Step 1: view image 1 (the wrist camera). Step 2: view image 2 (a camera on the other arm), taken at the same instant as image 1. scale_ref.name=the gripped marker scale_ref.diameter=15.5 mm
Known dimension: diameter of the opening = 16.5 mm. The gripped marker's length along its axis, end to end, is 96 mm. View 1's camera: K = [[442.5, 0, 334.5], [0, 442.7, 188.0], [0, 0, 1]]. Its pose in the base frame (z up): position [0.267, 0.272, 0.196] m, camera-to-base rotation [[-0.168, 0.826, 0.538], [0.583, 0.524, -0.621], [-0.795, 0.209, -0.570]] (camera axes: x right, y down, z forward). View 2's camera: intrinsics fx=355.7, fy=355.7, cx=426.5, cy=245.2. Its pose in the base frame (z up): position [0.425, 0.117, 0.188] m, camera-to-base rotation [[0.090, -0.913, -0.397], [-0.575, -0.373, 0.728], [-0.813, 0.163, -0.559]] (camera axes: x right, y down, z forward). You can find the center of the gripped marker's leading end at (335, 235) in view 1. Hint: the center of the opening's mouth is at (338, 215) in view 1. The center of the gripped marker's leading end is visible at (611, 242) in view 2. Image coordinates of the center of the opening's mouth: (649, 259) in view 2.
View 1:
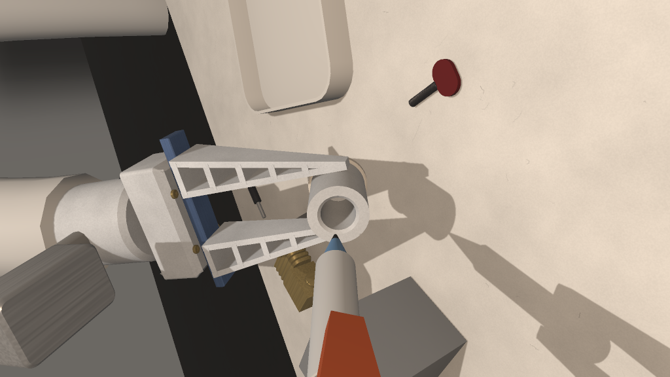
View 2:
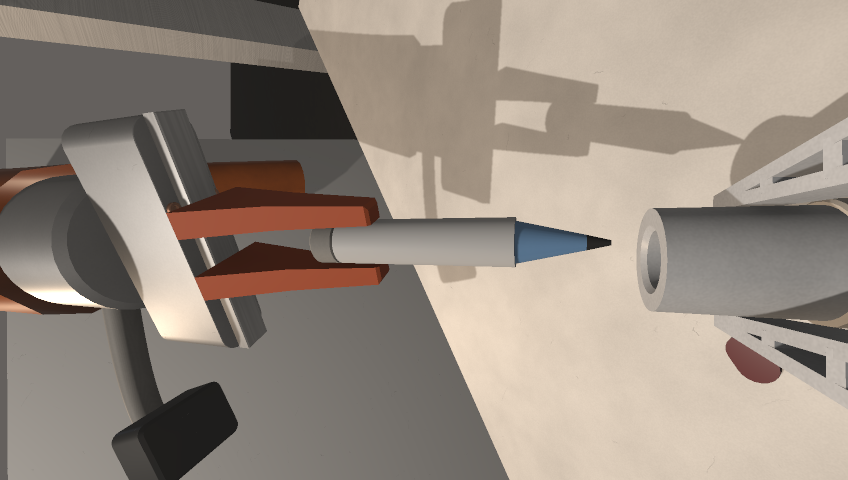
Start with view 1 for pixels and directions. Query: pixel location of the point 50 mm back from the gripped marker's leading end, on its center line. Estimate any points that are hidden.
(335, 304)

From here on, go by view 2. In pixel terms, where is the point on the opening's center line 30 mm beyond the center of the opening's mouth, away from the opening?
(538, 257)

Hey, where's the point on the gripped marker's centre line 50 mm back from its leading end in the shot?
(442, 241)

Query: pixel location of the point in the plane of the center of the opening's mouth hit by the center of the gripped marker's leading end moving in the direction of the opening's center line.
(652, 242)

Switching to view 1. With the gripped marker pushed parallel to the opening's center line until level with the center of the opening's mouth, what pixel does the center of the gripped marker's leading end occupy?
(335, 225)

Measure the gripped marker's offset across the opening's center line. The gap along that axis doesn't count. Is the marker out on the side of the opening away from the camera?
Yes

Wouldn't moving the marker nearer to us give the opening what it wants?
Yes

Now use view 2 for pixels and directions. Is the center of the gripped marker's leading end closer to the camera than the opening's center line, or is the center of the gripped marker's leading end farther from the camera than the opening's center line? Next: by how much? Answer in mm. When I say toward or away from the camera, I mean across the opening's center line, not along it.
closer, 2.3 mm

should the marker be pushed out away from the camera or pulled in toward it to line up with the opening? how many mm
pushed out away from the camera, 2.3 mm

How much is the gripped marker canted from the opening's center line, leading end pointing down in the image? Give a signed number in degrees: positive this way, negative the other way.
0
